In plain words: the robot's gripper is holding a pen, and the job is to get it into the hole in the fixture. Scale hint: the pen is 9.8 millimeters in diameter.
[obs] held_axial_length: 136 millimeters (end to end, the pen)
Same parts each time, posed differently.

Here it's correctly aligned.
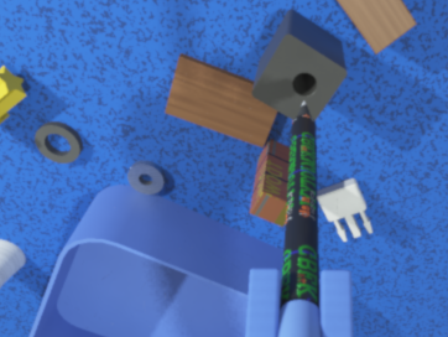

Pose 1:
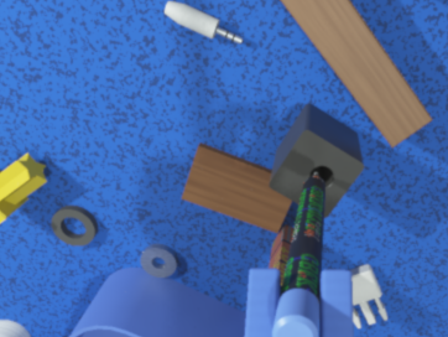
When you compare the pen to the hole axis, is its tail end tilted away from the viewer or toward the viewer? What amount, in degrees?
toward, 9.3 degrees
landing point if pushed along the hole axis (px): [316, 172]

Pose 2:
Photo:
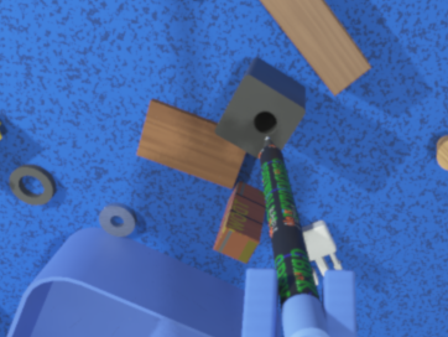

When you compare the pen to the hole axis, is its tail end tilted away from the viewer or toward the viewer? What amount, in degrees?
toward, 2.2 degrees
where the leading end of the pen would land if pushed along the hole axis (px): [270, 122]

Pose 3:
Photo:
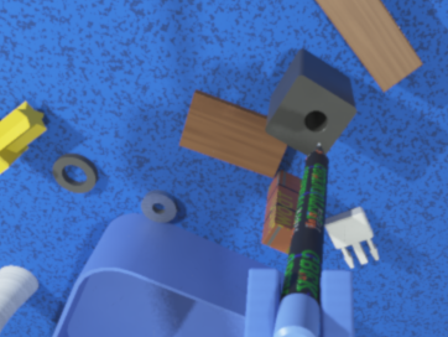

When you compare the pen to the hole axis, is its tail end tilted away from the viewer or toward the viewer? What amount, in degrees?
toward, 8.2 degrees
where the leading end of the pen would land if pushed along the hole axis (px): [318, 125]

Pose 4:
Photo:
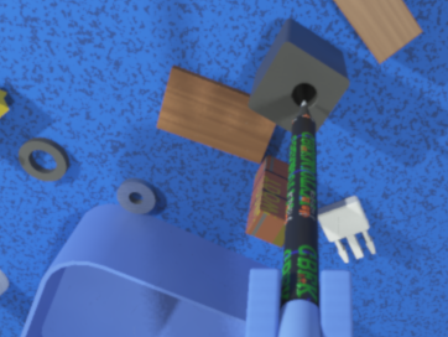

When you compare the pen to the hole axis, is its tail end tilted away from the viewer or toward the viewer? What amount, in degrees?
away, 2.4 degrees
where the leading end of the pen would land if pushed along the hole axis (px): [304, 99]

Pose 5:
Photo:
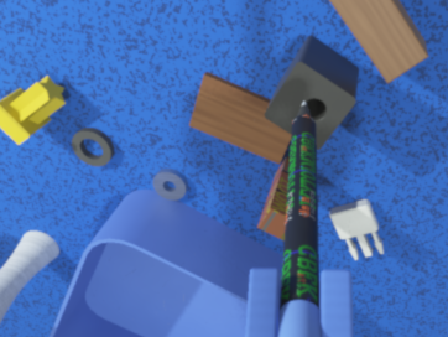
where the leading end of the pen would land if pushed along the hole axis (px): [310, 83]

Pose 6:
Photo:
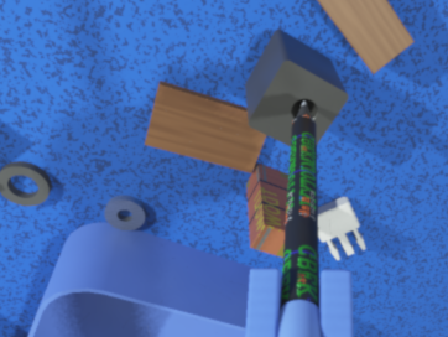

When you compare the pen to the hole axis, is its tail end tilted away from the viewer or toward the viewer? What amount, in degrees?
toward, 2.7 degrees
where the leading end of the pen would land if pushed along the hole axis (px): [304, 101]

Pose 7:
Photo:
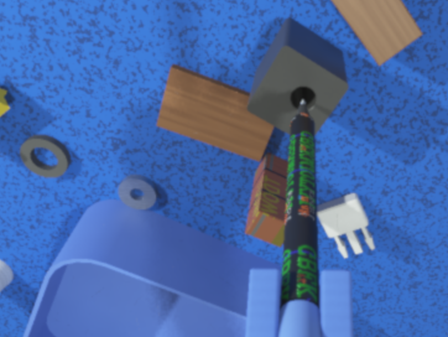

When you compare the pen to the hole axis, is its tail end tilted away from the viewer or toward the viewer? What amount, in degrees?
away, 0.3 degrees
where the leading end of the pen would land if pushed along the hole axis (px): [303, 98]
